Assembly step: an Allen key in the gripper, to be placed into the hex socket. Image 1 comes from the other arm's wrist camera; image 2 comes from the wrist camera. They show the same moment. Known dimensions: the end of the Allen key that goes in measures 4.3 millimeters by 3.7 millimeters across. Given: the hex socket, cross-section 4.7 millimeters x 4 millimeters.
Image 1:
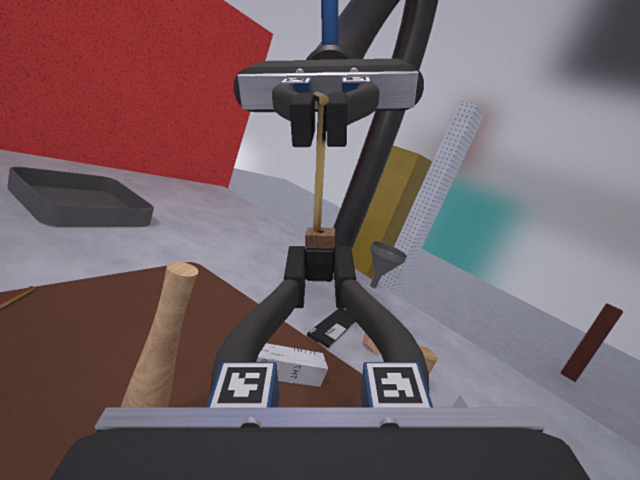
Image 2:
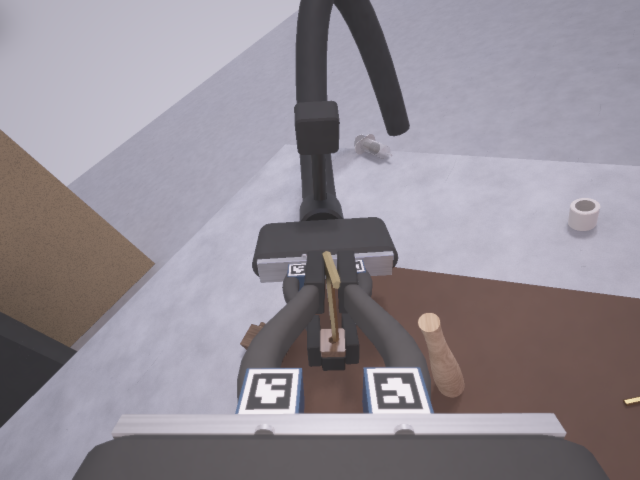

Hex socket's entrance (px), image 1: (320, 231)
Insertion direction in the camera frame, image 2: [0.05, 0.74, 0.67]
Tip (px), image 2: (335, 339)
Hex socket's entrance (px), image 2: (332, 339)
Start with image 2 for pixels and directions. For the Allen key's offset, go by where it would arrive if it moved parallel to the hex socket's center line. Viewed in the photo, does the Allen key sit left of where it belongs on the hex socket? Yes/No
No
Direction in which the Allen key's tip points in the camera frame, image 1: [-0.05, 0.90, 0.44]
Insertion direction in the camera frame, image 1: [-0.01, 0.95, 0.30]
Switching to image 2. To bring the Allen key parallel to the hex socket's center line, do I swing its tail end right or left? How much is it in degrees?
2° right
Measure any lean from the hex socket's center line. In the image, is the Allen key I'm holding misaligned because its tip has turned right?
Yes
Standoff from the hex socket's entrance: 0.8 mm
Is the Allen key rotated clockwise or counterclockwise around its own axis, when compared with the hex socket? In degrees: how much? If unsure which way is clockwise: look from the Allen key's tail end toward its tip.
Can't tell exactly from this view: probably between 4° clockwise and 32° counterclockwise. A closer look or another angle would help.
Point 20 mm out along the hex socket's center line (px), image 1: (321, 190)
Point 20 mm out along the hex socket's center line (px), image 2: (331, 319)
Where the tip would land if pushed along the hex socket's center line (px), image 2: (335, 340)
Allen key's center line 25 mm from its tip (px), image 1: (319, 179)
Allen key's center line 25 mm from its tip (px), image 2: (332, 308)
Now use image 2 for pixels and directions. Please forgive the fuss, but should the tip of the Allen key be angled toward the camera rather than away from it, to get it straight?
No
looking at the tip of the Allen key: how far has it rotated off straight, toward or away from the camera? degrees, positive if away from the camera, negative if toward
-9°
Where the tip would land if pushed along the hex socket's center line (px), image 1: (316, 231)
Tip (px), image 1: (316, 229)
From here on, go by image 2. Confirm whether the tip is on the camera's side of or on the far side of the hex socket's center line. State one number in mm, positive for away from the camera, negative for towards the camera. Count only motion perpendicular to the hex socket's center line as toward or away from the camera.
-0.3
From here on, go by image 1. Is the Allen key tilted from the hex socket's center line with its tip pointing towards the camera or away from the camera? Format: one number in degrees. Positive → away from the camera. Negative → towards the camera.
+9
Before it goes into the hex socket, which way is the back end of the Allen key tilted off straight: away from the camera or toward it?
The back end is tilted 9° toward the camera.
